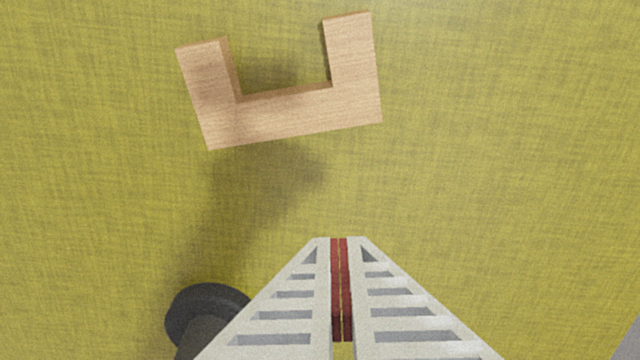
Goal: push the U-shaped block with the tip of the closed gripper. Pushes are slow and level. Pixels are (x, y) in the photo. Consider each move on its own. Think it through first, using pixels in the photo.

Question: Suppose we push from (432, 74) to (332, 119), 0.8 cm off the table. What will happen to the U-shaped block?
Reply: Center of mass: (286, 92)
Looking along the push, its line passes 3.3 cm left of the center of mass.
Pushing on the left turns it clockwise.
Answer: It slides, and turns clockwise by about 15° (seen from above).

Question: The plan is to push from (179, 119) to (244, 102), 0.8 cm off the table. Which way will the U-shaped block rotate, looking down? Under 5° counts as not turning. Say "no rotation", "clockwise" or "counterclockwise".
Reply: Center of mass: (286, 92)
The line of the push goes through the center of mass.
That leaves almost no lever to turn it.
Answer: no rotation

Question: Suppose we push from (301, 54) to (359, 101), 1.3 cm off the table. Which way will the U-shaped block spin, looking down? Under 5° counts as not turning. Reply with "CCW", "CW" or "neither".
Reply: Center of mass: (286, 92)
Looking along the push, its line passes 2.8 cm left of the center of mass.
Pushing on the left turns it clockwise.
Answer: CW

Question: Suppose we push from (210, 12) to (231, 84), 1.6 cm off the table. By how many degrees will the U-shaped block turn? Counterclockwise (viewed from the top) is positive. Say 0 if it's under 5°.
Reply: Center of mass: (286, 92)
Looking along the push, its line passes 3.5 cm right of the center of mass.
Pushing on the right turns it counterclockwise.
Answer: 19

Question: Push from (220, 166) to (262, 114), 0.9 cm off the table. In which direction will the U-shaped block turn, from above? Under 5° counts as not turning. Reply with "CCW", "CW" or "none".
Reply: Center of mass: (286, 92)
Looking along the push, its line passes 0.4 cm left of the center of mass.
The fingertip meets that side 50° from head-on, so it slides along it, and the force ends up left of the center of mass.
That turns it clockwise.
Answer: CW

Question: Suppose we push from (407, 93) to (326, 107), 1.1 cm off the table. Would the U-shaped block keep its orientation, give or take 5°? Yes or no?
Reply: Center of mass: (286, 92)
Looking along the push, its line passes 1.6 cm left of the center of mass.
Pushing on the left turns it clockwise.
Answer: No

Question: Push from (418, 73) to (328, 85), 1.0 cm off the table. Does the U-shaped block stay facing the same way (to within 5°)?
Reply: Center of mass: (286, 92)
Looking along the push, its line passes 0.1 cm right of the center of mass.
That leaves almost no lever to turn it.
Answer: Yes
